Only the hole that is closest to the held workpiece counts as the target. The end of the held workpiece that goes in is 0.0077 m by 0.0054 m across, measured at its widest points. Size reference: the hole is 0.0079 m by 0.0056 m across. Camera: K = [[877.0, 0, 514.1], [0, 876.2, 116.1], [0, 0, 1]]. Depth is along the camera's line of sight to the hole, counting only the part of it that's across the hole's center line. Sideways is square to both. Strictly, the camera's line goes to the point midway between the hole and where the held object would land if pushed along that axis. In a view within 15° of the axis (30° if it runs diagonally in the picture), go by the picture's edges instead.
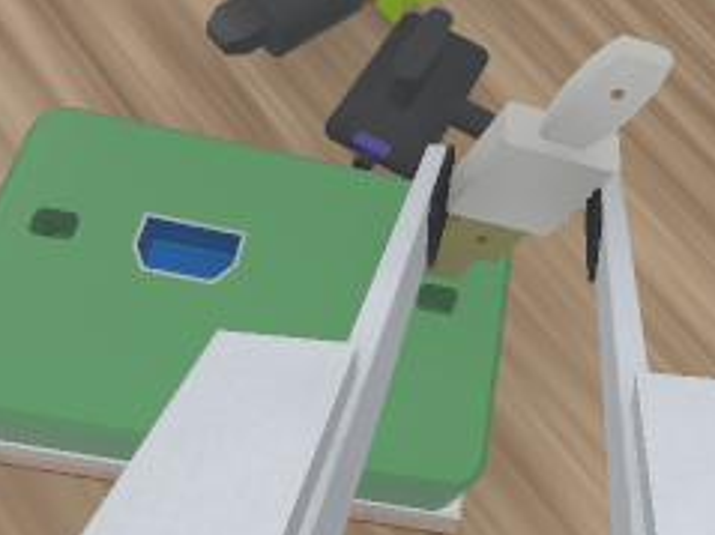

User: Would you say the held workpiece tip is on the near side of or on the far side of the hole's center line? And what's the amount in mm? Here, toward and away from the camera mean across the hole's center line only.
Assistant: 1.6 mm to the far side
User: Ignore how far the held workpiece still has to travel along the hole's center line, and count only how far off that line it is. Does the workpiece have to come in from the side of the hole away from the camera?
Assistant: Yes
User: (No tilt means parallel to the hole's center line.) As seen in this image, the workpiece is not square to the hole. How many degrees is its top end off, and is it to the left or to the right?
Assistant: 10 degrees, to the right
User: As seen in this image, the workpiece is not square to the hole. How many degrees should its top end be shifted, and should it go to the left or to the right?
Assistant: 10 degrees, to the left
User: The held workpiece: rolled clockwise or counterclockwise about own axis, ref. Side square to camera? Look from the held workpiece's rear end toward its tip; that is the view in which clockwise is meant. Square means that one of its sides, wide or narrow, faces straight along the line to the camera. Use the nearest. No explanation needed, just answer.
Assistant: counterclockwise
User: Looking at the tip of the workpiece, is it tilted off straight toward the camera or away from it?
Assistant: Toward
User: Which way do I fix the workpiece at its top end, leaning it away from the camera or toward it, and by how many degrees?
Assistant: Toward the camera, 5°
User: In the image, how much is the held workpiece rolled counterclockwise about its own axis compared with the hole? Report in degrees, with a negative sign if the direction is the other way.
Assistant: 4
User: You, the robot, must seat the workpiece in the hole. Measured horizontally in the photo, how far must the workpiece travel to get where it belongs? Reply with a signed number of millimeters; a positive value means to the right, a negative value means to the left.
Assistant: +1.9 mm
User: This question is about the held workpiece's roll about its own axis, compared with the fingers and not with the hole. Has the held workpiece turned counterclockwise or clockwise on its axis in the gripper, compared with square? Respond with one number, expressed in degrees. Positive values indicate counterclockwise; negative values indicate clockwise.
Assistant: 3
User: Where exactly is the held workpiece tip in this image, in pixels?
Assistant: (442, 264)
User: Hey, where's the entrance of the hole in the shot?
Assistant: (437, 299)
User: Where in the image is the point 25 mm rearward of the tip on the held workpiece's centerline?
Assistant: (495, 208)
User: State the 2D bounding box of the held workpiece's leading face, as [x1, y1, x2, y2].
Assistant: [422, 248, 461, 281]
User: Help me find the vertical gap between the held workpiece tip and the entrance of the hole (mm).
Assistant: 12.3
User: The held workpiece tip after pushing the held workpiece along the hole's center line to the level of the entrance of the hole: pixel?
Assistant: (431, 288)
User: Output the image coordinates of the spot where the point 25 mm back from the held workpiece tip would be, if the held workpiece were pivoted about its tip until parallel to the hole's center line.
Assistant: (467, 207)
